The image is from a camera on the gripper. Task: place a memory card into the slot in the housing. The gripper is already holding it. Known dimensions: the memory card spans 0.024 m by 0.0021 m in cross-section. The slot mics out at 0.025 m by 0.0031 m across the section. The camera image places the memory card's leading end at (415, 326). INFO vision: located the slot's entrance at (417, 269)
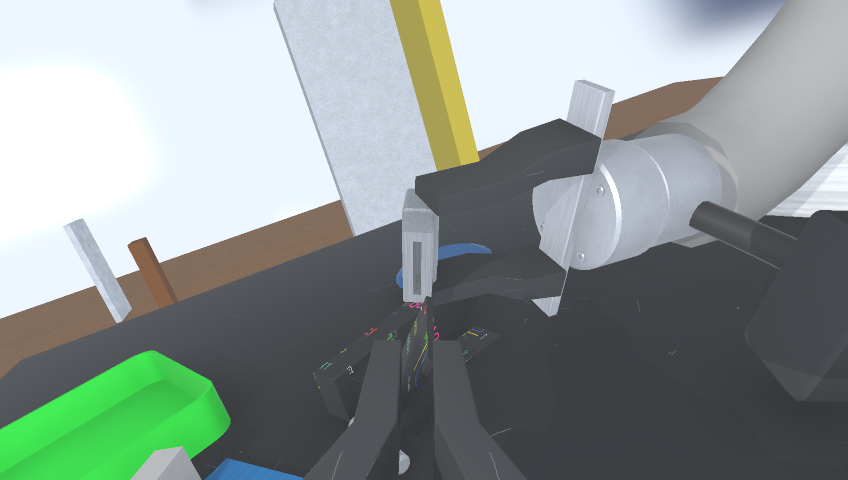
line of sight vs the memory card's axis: 35 deg
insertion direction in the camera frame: [0.07, -0.57, 0.82]
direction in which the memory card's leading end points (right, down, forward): [0.00, -0.43, 0.90]
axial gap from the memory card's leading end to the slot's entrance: 30.2 mm
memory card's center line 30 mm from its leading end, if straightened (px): (407, 403)
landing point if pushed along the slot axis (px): (422, 269)

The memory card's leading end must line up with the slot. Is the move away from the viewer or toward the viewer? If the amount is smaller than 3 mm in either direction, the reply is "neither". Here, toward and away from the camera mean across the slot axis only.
neither

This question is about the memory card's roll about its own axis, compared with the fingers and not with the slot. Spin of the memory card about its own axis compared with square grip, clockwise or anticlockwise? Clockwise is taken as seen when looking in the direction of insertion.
clockwise

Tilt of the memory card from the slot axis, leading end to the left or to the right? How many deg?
left, 3 deg

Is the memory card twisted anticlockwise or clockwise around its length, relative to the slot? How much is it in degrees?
clockwise, 20 deg

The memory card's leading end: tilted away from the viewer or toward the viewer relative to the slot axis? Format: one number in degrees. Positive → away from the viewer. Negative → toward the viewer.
10

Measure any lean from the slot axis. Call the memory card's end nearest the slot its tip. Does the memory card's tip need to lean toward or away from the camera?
It needs to lean toward the camera.
